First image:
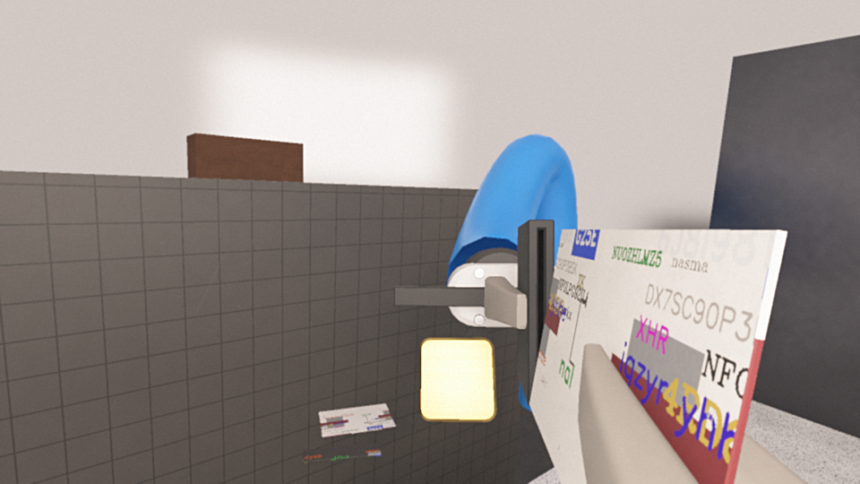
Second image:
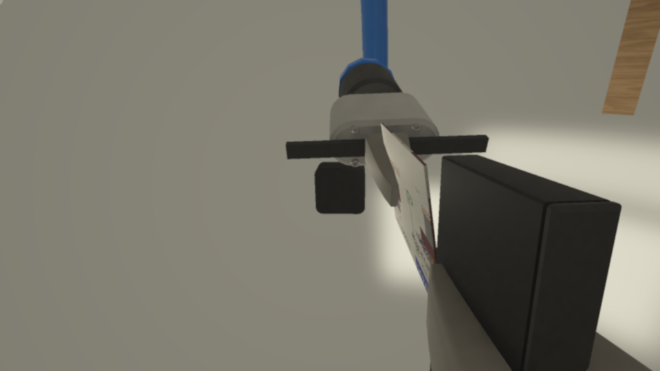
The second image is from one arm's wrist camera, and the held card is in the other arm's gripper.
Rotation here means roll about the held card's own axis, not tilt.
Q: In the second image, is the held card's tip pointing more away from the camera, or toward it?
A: toward
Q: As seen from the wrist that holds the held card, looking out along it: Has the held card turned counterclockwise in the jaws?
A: no
